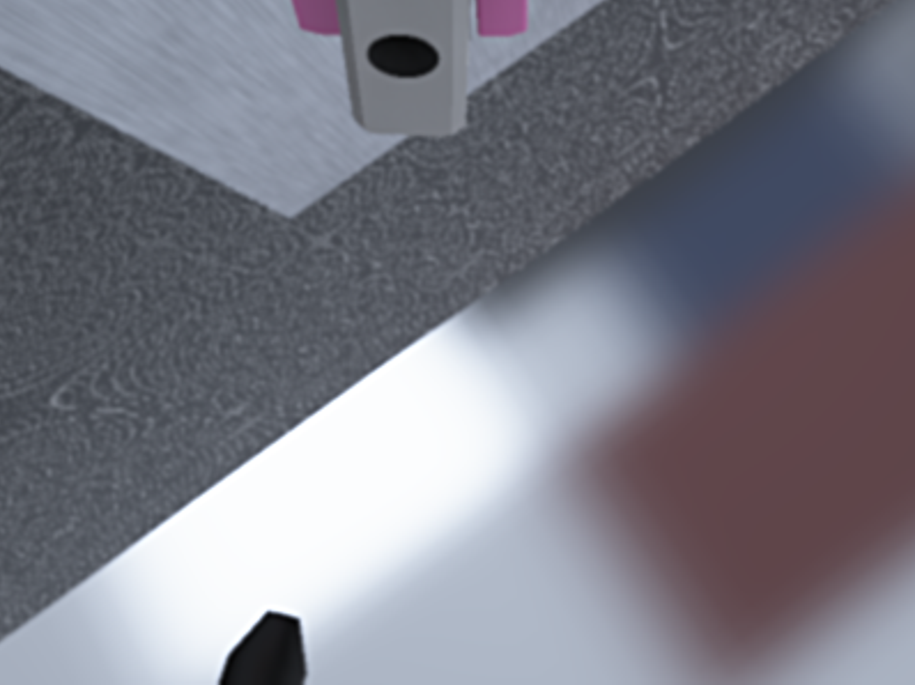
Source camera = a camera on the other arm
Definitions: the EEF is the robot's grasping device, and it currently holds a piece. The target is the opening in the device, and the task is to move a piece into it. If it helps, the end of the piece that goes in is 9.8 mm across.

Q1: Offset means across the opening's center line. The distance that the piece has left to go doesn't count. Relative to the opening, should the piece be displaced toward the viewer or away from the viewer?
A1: Toward the viewer
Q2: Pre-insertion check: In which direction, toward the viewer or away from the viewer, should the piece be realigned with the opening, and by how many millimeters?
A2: Toward the viewer, 24.5 mm
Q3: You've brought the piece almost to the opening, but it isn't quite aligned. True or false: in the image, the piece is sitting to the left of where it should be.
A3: True
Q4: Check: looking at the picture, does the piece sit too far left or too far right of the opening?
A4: Too far left
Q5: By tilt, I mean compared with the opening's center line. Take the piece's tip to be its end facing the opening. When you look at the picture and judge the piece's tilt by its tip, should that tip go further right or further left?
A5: The tip should go further left.
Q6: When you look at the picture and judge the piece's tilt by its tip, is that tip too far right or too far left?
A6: The tip is too far right.
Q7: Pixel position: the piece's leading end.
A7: (283, 614)
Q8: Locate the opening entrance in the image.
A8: (403, 56)
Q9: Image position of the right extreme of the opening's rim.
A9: (439, 61)
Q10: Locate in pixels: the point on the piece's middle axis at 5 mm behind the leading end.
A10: (269, 659)
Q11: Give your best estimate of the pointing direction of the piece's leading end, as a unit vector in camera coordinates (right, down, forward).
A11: [0.19, -0.79, 0.58]
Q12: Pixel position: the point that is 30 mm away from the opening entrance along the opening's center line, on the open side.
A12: (385, 249)
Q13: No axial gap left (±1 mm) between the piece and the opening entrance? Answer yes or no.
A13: no
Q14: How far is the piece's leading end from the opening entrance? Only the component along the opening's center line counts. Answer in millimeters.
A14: 68.5 mm
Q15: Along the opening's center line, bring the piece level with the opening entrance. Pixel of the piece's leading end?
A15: (343, 142)
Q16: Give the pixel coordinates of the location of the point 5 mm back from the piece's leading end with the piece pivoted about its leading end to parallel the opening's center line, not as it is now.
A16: (277, 660)
